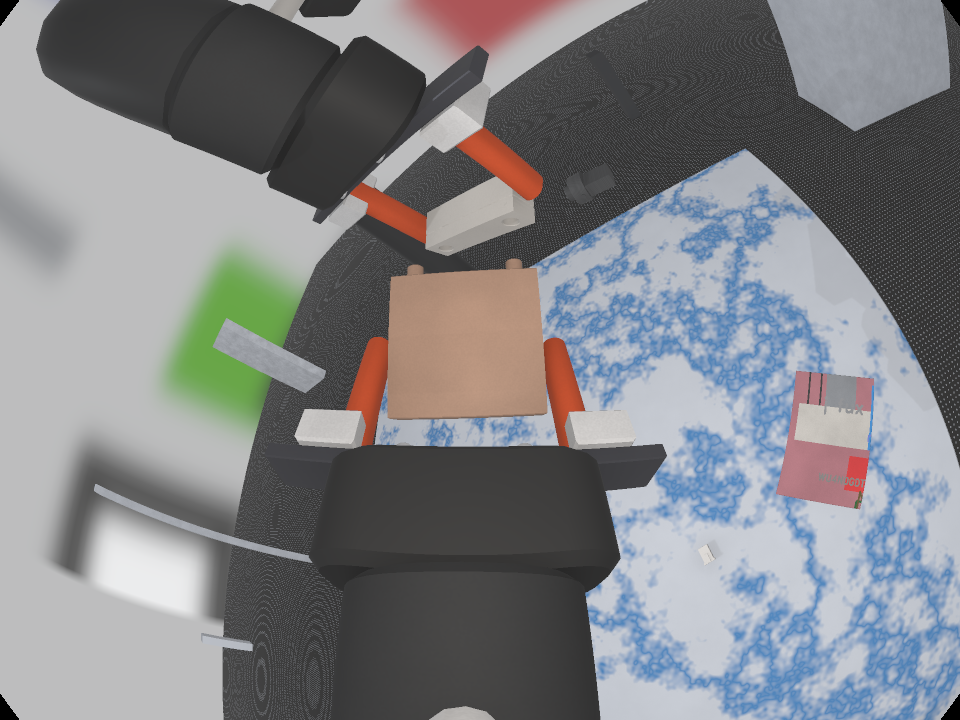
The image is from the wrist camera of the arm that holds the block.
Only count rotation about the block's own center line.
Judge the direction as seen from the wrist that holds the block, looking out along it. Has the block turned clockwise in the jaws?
No
